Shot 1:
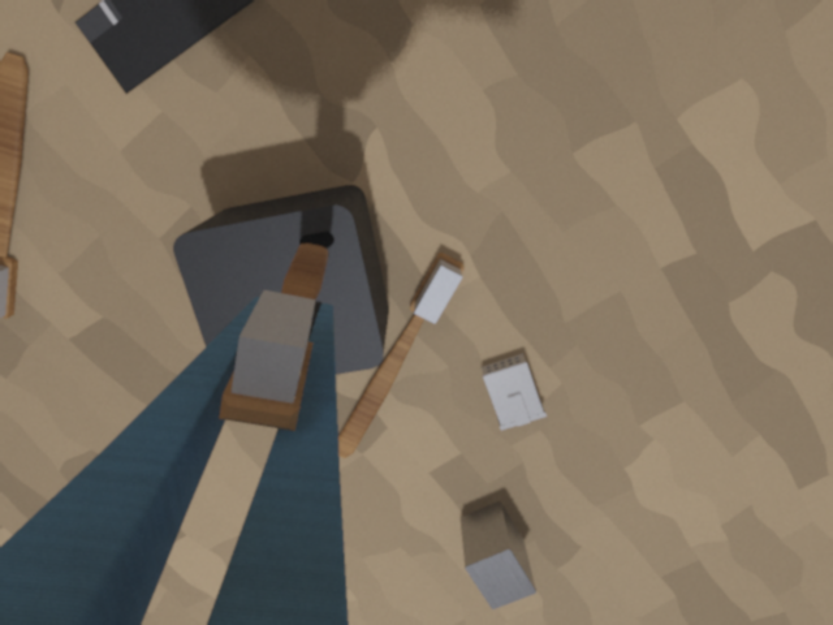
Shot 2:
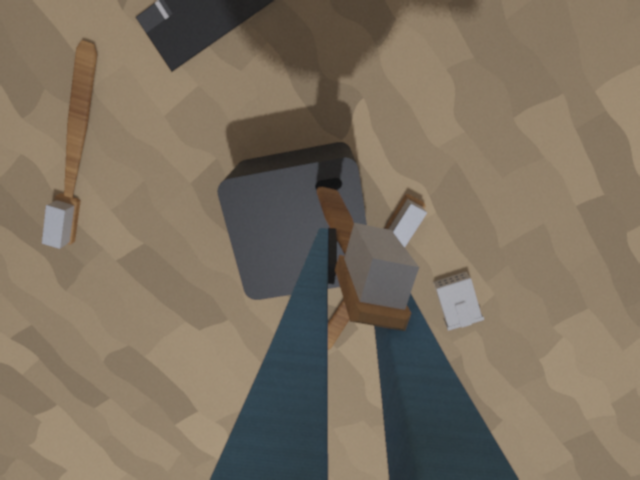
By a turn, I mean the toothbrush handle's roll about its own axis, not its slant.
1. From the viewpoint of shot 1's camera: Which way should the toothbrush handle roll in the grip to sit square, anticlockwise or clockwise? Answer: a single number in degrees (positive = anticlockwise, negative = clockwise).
7
